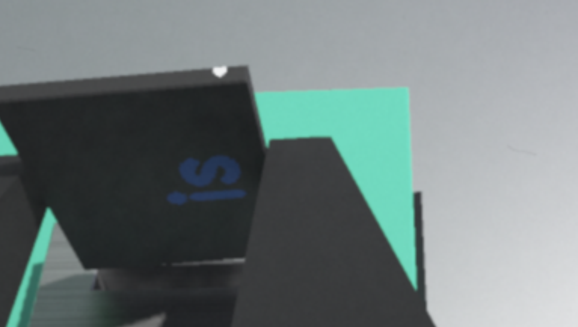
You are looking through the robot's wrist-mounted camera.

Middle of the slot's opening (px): (199, 274)
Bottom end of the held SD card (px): (186, 256)
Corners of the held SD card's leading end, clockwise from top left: (86, 255), (288, 240), (289, 256), (85, 271)
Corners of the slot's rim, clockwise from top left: (97, 265), (306, 260), (305, 284), (92, 289)
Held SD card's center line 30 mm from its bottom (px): (123, 96)
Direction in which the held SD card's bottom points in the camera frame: [0.09, 0.59, 0.80]
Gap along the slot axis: 3.2 mm
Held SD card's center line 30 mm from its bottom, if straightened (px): (131, 74)
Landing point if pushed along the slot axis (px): (191, 271)
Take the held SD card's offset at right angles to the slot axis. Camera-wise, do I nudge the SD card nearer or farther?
nearer
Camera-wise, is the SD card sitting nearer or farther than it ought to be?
farther
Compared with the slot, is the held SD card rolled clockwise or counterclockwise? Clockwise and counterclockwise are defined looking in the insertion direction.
Counterclockwise
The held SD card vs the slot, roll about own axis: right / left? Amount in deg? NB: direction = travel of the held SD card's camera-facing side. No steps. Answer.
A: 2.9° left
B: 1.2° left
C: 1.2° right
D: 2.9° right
D
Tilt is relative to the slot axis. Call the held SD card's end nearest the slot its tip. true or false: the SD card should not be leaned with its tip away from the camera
true
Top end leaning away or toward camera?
toward
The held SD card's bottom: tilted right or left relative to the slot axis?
Right
